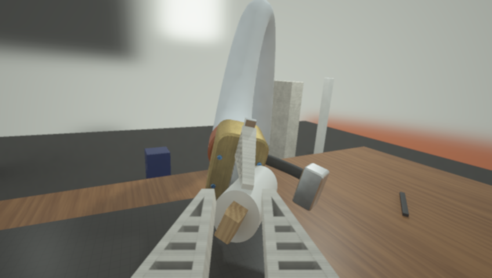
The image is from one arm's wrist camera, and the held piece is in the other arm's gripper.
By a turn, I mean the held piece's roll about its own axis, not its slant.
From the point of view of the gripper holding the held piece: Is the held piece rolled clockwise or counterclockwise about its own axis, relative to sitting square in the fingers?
Counterclockwise
